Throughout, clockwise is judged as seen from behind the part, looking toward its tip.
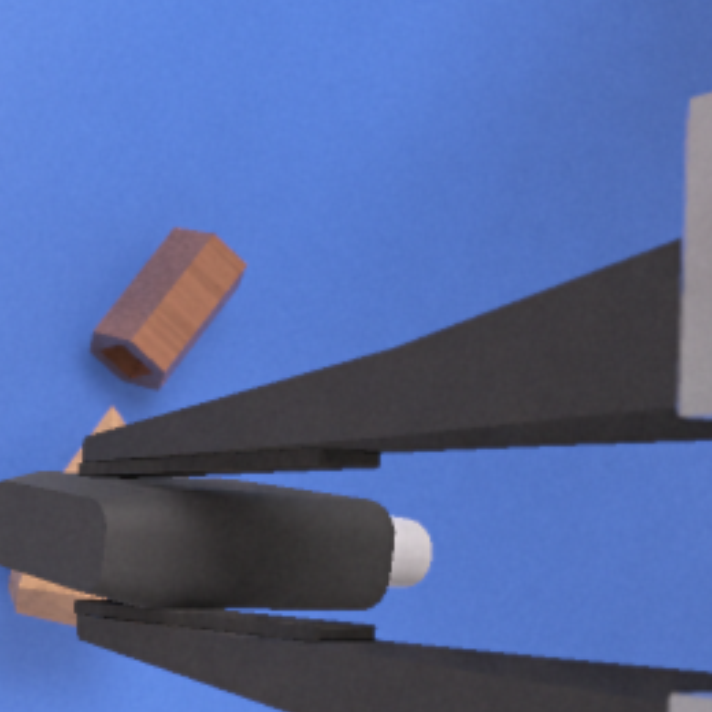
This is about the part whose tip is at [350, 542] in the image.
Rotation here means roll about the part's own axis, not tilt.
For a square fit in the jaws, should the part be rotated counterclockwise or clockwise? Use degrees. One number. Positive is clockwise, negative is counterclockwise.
-7
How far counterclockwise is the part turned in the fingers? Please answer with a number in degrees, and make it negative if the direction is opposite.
-7
